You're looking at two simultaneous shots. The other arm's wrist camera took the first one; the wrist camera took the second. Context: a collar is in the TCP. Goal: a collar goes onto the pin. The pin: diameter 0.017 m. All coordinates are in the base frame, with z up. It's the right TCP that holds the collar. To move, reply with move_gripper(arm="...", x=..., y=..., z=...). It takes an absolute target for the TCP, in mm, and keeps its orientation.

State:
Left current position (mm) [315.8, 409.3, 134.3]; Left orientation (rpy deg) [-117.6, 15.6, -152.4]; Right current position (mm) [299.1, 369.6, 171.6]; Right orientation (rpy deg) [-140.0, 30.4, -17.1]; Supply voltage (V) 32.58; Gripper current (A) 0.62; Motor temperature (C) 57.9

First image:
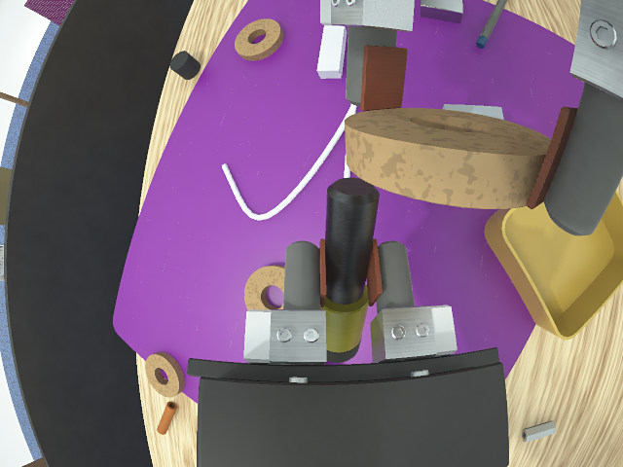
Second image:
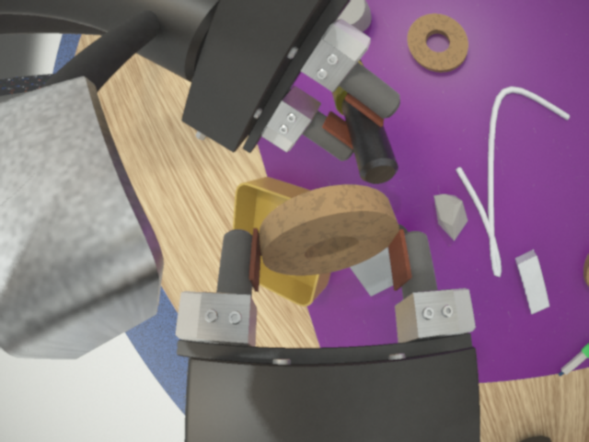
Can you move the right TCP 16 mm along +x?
move_gripper(arm="right", x=315.1, y=369.6, z=171.6)
